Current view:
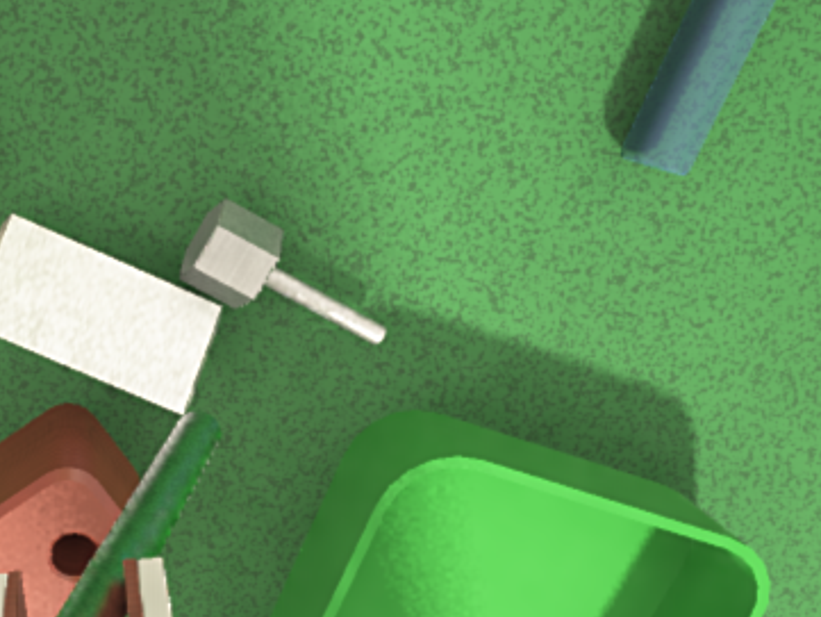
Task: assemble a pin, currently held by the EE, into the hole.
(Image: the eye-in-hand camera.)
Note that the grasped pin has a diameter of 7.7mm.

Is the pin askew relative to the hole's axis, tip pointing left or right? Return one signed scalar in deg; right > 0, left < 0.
20.4

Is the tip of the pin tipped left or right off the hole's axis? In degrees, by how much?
20.4° right

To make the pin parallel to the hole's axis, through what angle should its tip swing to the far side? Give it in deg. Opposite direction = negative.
2.2

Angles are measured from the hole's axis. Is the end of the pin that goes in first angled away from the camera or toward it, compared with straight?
toward

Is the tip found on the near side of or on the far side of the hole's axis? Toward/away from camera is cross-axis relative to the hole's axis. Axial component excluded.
near side

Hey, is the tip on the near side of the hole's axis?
yes

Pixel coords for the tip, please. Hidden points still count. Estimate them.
(199, 431)

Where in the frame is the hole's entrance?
(74, 556)

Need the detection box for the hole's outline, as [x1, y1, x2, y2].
[50, 534, 99, 578]

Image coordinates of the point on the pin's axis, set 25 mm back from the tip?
(159, 500)

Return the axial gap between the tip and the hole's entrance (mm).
28.5

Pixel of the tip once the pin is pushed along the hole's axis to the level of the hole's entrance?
(182, 378)

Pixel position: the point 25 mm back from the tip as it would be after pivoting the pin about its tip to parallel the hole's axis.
(218, 492)

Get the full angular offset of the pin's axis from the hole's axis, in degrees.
20.5
